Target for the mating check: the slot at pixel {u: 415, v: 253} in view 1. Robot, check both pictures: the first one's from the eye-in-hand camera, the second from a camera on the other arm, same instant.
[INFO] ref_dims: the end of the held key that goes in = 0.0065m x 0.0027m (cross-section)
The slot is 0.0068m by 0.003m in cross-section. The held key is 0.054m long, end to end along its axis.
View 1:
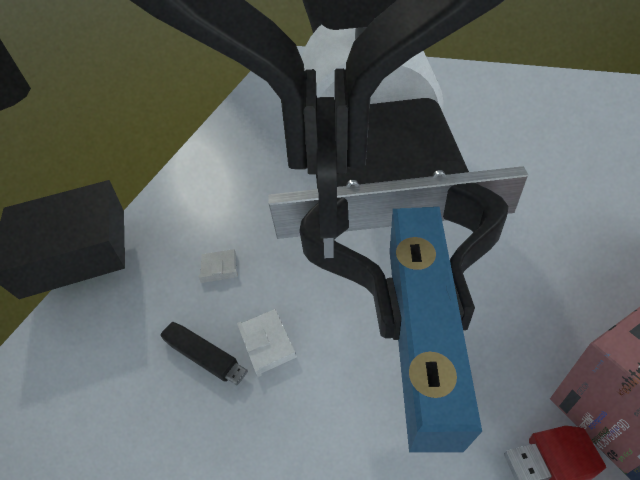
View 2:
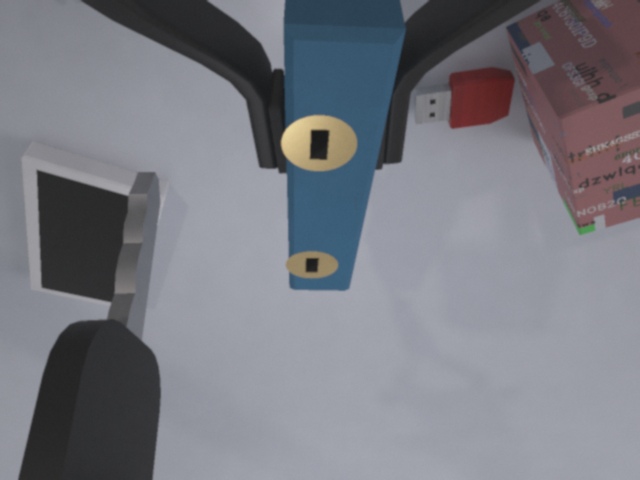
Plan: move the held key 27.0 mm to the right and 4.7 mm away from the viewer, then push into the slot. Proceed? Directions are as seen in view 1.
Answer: Not yet. Tilt the held key's rear end 4° to the left and 5° away from the viewer, pivoting on its tip. Then make that move, and push it straight in.
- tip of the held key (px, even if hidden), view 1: (328, 253)
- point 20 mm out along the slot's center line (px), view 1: (422, 213)
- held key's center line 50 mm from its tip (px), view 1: (326, 139)
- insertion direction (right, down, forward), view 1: [0.08, 0.58, 0.81]
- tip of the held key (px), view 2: (148, 175)
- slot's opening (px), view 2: (319, 144)
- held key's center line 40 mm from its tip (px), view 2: (105, 451)
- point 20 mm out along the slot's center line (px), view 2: (319, 246)
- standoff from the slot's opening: 5.4 mm
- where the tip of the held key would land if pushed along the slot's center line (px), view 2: (155, 151)
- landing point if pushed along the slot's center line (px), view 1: (329, 263)

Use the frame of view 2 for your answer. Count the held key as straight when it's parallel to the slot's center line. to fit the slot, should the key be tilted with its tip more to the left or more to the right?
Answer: right
